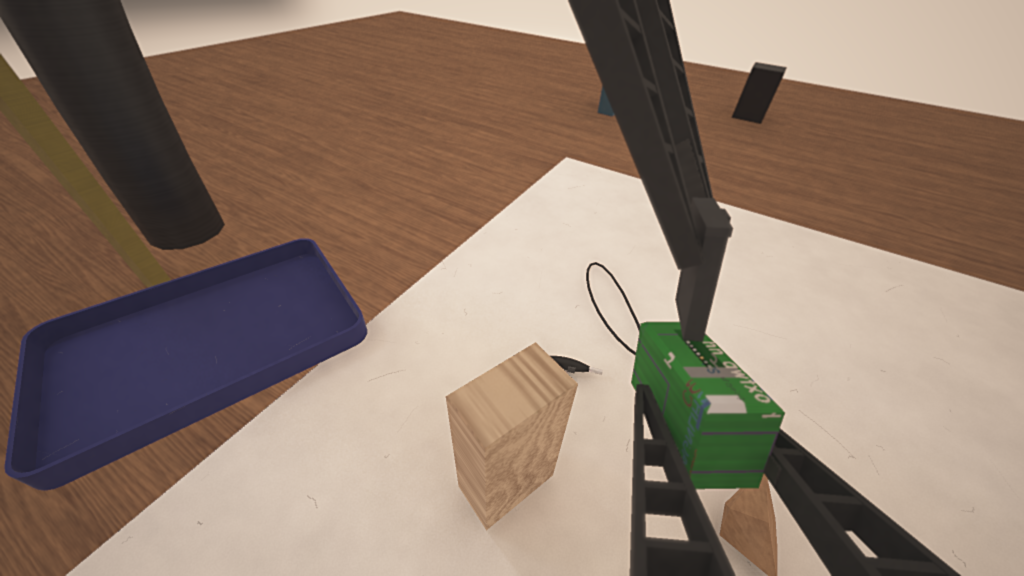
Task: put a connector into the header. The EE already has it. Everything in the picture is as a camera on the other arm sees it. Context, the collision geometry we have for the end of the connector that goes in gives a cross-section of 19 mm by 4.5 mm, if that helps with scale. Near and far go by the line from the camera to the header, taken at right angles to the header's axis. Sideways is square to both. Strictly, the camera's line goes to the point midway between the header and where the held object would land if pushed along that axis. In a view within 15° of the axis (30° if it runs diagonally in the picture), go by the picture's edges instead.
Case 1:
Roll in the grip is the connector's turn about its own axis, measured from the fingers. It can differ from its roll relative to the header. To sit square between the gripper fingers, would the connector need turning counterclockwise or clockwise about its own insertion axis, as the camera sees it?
Clockwise
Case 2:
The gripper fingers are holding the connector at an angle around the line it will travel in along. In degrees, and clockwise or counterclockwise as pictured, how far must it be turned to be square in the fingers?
24 degrees, clockwise
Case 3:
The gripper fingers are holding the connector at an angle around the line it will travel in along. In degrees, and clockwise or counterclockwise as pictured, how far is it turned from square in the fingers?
24 degrees, counterclockwise
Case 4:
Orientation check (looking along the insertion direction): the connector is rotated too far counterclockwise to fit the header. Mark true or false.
False
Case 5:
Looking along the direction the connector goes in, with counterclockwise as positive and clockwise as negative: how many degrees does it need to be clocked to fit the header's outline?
16°
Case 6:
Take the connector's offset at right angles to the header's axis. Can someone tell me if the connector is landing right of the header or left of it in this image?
It's landing left of it.
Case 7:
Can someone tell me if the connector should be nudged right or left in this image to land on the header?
It should be nudged right.
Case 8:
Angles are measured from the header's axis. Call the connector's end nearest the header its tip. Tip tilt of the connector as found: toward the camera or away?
As found, the tip is tilted 8° away from the camera.
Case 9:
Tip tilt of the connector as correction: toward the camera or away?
As correction, the tip should be tilted 8° toward the camera.
